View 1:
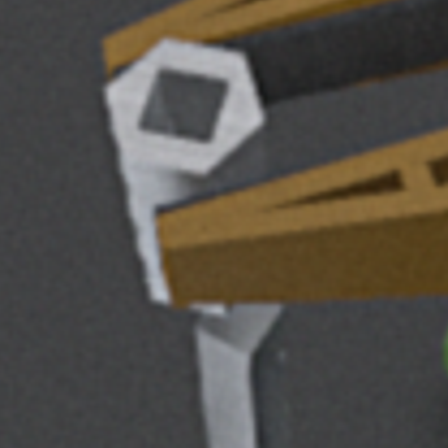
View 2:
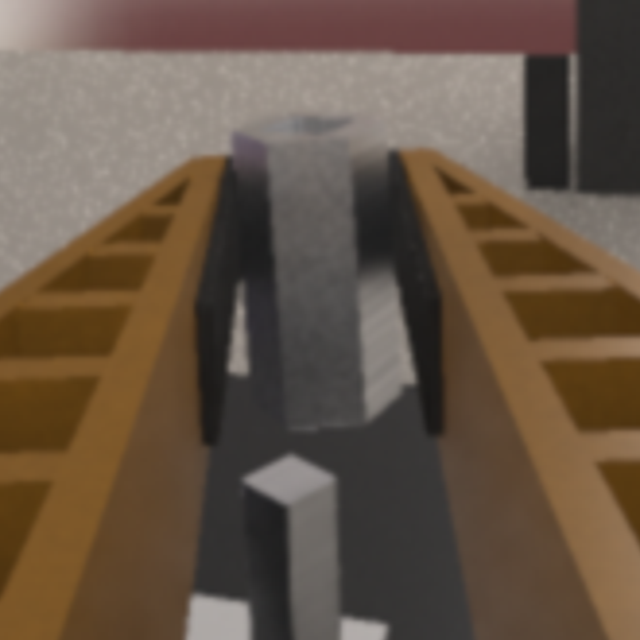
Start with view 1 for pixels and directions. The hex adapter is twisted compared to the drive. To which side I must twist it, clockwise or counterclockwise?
Clockwise
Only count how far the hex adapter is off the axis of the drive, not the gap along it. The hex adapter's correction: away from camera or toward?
Toward the camera.
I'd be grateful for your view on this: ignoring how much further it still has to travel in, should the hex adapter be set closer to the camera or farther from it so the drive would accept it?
closer
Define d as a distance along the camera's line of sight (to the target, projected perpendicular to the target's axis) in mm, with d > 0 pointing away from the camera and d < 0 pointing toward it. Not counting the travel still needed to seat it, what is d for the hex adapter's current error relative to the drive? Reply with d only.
3.3
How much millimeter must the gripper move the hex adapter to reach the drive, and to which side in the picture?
2.5 mm to the right
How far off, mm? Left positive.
2.5 mm
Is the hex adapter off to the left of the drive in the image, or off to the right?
It's off to the left.
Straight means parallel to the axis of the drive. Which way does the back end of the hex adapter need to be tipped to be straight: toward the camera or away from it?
The back end needs to be tipped away from the camera.
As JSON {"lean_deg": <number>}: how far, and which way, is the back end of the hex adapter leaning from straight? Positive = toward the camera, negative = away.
{"lean_deg": 2}
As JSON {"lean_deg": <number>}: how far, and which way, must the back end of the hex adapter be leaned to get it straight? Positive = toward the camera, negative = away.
{"lean_deg": -2}
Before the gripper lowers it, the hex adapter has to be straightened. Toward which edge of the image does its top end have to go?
Right
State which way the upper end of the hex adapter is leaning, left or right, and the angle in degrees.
Left, 2 degrees
